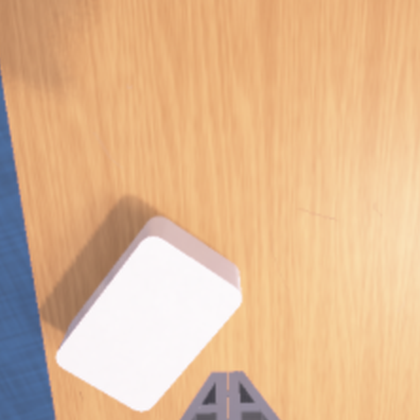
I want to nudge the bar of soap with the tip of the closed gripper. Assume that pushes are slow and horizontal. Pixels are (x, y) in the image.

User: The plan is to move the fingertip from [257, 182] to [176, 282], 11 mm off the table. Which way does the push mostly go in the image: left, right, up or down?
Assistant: down

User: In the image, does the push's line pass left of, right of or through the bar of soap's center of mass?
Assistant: Through it

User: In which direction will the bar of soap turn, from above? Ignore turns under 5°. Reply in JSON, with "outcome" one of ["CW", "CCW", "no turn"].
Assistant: {"outcome": "no turn"}
